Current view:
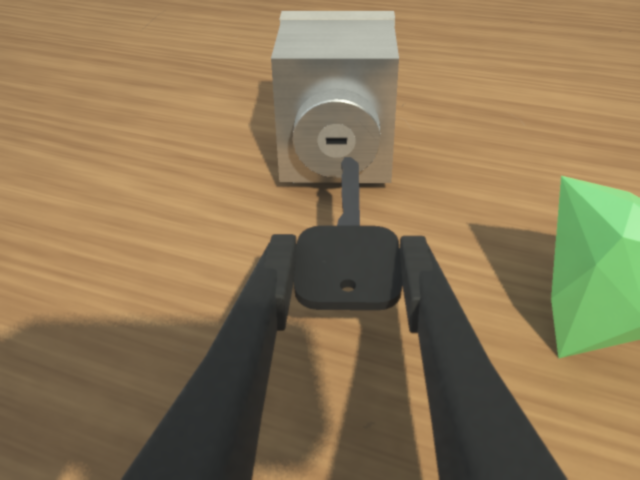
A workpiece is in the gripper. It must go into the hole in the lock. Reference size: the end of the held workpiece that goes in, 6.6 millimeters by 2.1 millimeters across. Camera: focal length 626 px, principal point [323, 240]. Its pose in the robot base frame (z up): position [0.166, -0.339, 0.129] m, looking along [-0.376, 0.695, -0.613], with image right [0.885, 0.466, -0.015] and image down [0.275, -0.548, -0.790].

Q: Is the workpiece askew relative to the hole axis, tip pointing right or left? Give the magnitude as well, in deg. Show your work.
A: Tip at [347, 159]
50 mm back along its center line: [347, 280]
If it were straight, that would be at [346, 263]
The difference has a component of 2.6 px right
At about 4.01 px/mm, that's 2.6 / 4.01 = 0.6 mm
Its tail end leans asin(0.6 / 50) = 1° that way, so its tip points left
So: Left, 1°
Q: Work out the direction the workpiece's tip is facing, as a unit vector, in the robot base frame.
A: [-0.44, 0.89, 0.12]
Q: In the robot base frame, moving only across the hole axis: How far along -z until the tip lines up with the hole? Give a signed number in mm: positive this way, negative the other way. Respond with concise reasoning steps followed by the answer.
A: Move right ≈ -3.8 mm, along [0.90, 0.43, -0.02]
Move to the far side ≈ 2.5 mm, along [-0.02, -0.01, -1.00]
z: -3.8 × -0.02 + 2.5 × -1.0 = -2.4 mm
So: +2.4
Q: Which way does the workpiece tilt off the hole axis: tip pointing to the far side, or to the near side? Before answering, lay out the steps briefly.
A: If it were straight, the workpiece would be seen about 30° from end-on
It's seen about 37° from end-on
Its tail end leans 37 - 30 = 7° to the far side, so its tip points to the near side
So: Near side
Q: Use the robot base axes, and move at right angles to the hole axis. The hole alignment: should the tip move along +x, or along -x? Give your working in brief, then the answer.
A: Move right ≈ -3.8 mm, along [0.90, 0.43, -0.02]
Move to the far side ≈ 2.5 mm, along [-0.02, -0.01, -1.00]
x: -3.8 × 0.9 + 2.5 × -0.02 = -3.5 mm
So: -x
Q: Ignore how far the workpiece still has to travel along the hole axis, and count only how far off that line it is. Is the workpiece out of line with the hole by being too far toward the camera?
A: Yes
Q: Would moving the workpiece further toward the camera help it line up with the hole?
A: No
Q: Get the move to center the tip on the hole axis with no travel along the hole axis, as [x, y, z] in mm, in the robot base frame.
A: [-3.5, -1.7, -2.4]
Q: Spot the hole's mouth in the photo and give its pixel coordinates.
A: [336, 141]
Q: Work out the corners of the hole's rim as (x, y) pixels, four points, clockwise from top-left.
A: [325, 137], [347, 137], [347, 144], [325, 144]
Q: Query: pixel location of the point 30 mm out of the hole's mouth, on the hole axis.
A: [334, 190]
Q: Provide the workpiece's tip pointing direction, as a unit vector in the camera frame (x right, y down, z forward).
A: [0.03, -0.70, 0.71]
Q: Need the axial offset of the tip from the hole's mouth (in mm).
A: 16.2 mm
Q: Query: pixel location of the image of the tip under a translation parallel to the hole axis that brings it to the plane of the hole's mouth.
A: [348, 134]
